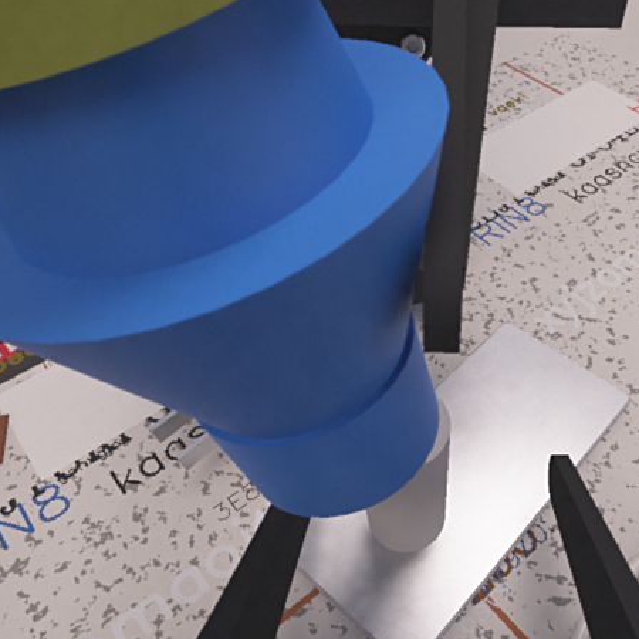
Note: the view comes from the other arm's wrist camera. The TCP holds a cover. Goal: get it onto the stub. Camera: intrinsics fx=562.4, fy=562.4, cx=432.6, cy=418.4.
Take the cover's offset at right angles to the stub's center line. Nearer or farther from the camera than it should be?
nearer

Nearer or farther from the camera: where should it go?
farther

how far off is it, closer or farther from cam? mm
closer, 11.0 mm

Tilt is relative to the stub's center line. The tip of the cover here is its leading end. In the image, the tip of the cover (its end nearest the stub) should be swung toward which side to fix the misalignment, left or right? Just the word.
left

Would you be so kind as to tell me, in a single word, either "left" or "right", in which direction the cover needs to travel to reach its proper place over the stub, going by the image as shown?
right

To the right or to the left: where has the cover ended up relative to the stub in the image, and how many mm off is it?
To the left, 9.8 mm

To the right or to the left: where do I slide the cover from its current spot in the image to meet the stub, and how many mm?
To the right, 9.8 mm

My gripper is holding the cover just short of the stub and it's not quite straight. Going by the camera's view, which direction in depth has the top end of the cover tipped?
Away from the camera

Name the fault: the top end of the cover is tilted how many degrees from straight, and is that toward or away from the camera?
7 degrees away from the camera

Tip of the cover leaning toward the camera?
Yes
